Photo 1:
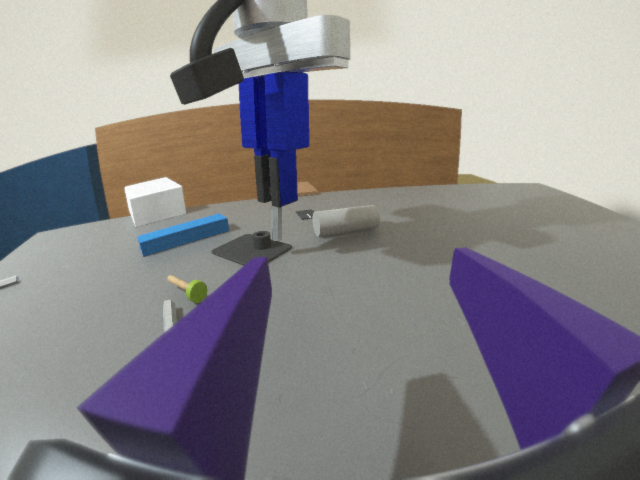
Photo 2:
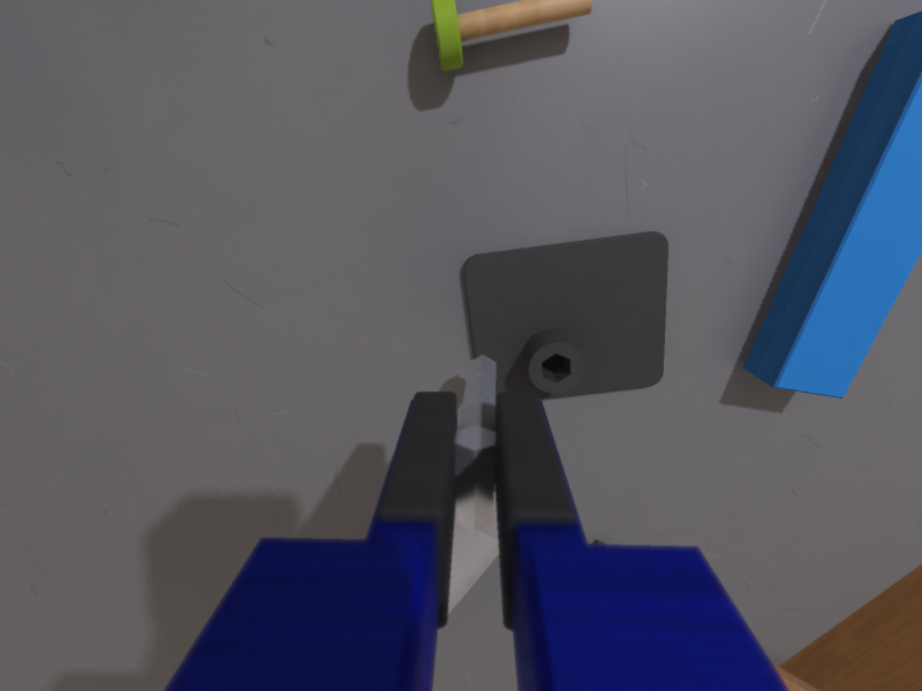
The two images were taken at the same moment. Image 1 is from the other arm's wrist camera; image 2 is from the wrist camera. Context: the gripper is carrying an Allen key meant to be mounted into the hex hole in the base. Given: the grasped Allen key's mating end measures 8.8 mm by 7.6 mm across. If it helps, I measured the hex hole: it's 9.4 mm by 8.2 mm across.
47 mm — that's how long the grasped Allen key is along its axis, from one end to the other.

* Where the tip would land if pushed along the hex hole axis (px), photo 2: (482, 367)
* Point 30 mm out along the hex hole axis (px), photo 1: (257, 201)
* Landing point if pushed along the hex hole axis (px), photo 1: (277, 240)
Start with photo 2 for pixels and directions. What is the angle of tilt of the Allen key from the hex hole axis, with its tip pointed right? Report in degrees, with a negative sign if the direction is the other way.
+5
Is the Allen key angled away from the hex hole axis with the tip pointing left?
No
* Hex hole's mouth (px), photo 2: (556, 368)
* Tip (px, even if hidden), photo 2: (482, 368)
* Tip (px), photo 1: (276, 239)
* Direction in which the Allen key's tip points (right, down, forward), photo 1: [-0.05, 0.90, 0.44]
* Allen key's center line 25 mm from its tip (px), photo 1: (276, 211)
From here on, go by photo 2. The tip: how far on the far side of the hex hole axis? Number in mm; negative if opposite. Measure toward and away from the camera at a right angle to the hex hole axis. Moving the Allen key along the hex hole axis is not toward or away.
-7
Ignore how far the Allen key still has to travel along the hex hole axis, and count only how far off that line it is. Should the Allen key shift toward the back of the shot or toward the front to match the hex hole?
Toward the back
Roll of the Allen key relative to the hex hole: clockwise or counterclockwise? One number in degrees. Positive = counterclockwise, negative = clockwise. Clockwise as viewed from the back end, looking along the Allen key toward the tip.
-7
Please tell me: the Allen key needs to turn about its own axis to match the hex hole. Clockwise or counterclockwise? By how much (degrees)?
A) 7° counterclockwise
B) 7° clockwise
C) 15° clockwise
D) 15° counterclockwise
A
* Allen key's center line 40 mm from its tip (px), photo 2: (475, 449)
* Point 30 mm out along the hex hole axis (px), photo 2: (585, 422)
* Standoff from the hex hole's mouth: 0 mm
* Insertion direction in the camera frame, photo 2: [-0.01, -0.35, 0.94]
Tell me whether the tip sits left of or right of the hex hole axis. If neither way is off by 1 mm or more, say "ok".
Left
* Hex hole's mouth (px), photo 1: (261, 234)
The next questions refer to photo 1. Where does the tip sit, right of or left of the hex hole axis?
Right
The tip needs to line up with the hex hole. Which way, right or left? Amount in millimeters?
Left, 13 mm
